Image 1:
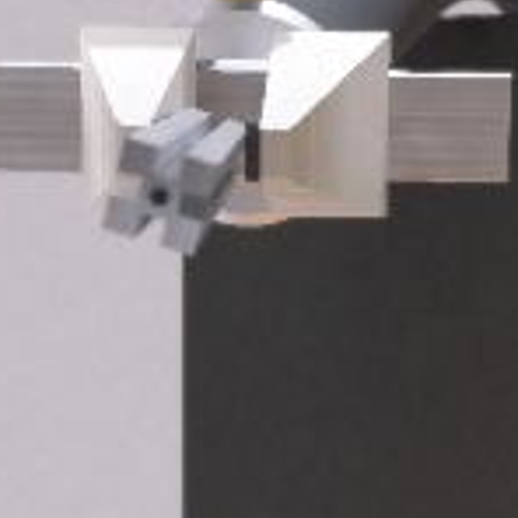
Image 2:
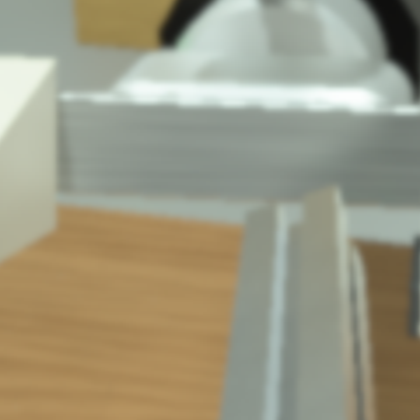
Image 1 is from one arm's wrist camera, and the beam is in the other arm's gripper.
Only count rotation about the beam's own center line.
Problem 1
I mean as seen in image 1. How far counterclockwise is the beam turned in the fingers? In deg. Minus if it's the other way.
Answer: -16
